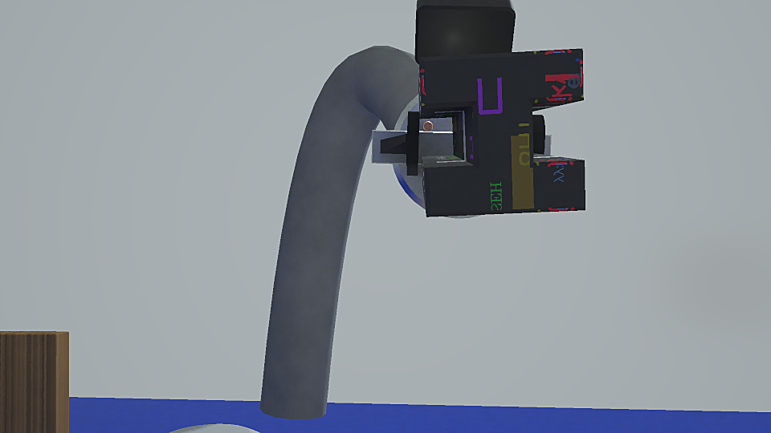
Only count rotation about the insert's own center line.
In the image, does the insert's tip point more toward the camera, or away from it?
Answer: toward

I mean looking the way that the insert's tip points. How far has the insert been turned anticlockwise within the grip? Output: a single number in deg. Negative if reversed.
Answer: -4

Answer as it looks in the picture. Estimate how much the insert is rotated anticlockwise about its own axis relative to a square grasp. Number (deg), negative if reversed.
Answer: +4
